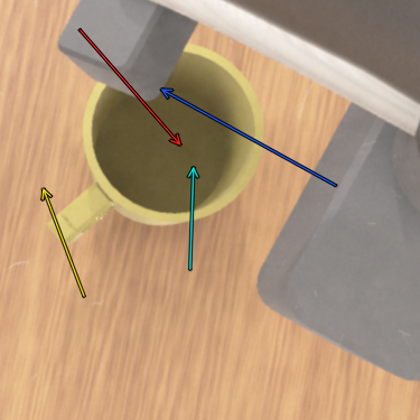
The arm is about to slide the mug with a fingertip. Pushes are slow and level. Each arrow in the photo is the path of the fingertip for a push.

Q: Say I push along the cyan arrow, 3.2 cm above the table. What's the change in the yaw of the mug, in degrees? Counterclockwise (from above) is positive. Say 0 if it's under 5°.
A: 33
